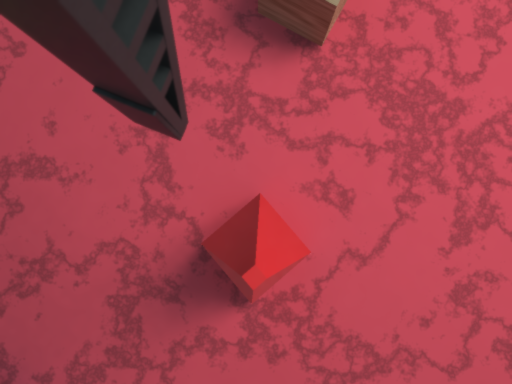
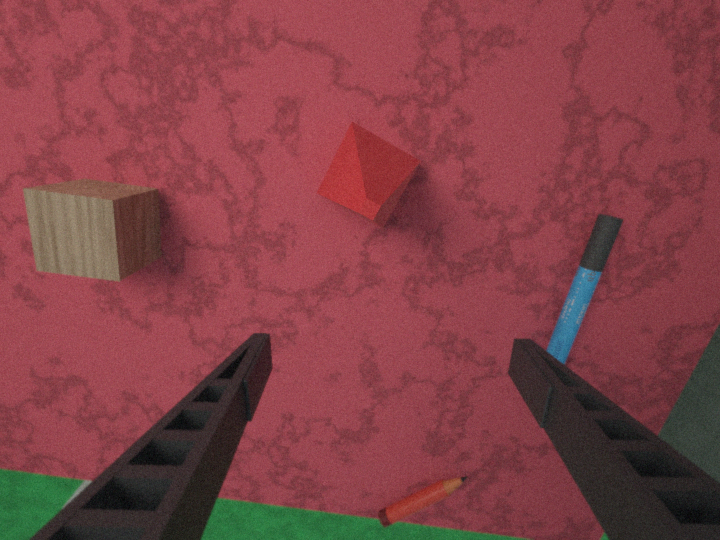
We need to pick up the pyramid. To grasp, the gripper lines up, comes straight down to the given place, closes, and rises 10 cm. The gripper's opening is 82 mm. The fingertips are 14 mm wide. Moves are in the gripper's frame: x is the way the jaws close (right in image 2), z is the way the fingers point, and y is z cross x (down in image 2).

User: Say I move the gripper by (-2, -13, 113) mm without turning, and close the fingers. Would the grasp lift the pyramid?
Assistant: No.

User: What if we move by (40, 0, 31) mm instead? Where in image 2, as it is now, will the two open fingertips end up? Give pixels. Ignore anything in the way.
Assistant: (383, 312) and (578, 316)

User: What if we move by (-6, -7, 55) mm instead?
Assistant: (284, 275) and (458, 278)
